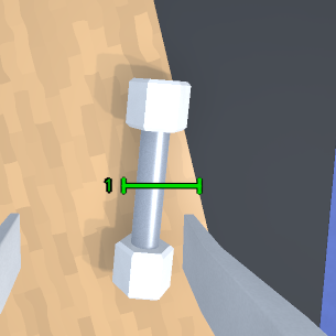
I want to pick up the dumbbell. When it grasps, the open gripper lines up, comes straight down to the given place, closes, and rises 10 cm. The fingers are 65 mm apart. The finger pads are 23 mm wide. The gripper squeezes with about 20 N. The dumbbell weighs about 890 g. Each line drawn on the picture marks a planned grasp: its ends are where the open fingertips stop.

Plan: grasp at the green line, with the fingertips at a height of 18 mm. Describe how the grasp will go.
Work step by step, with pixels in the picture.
Open fingertips: (123, 185) and (199, 185)
Way in: clear.
The fingers overlap it by 16 mm from their tips.
Width at the pads: 23 mm
Once gripped, the pads press on it head-on.
Weight: about 890 g
Center of mass: (150, 187), 1 mm horizontally from the middle of where it's gripped
The pads can hold that.
Answer: It's held firmly, and lifts cleanly.
